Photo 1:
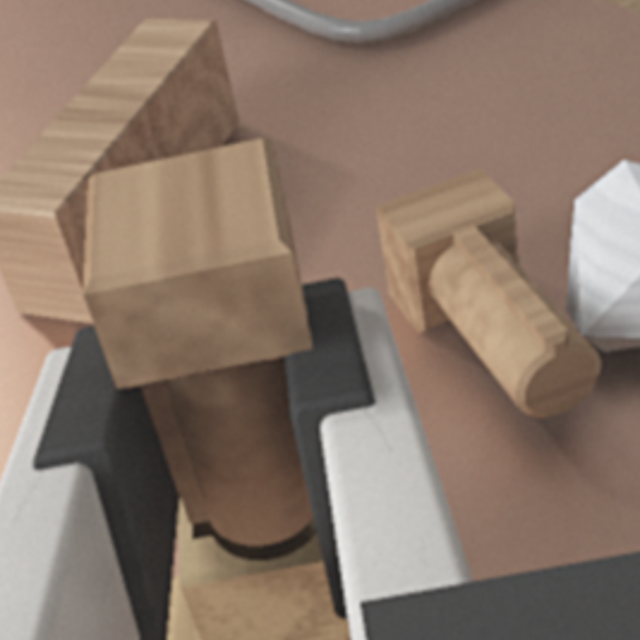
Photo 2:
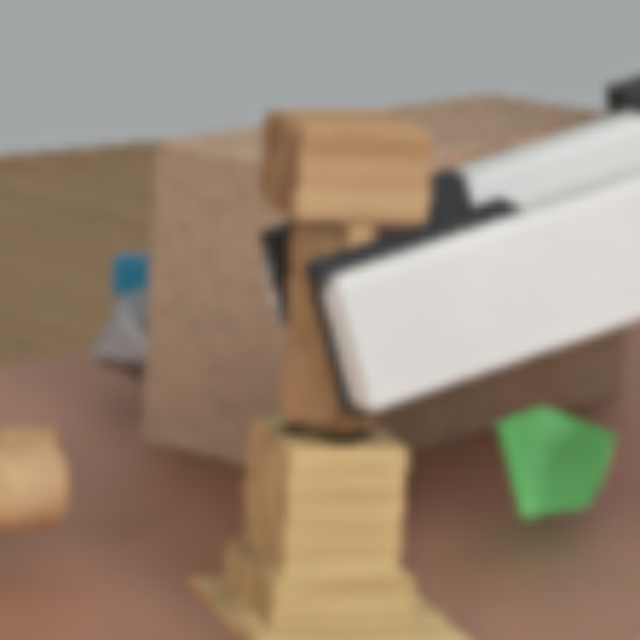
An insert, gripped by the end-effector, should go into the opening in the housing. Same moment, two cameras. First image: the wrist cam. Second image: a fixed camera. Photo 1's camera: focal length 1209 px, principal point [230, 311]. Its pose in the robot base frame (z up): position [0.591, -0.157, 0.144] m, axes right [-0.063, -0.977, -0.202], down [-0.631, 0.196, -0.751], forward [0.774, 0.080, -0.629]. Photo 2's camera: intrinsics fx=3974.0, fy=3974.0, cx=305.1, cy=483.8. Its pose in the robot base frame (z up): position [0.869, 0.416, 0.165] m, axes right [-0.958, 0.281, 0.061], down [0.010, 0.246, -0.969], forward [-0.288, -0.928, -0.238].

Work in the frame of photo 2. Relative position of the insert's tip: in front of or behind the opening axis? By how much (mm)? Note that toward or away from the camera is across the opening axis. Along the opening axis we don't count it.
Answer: 0 mm
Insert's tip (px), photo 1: [265, 503]
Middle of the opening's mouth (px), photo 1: [266, 513]
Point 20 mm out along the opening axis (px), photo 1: [235, 400]
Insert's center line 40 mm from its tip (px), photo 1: [194, 251]
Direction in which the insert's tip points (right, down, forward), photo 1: [0.20, 0.75, 0.63]
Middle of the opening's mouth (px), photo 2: [327, 431]
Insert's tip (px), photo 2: [328, 419]
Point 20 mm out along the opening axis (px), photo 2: [335, 302]
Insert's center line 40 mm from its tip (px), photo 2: [345, 158]
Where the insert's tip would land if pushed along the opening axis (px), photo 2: [327, 431]
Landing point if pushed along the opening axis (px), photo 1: [268, 513]

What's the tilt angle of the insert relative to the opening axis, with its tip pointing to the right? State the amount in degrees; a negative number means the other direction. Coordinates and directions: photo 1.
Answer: 0
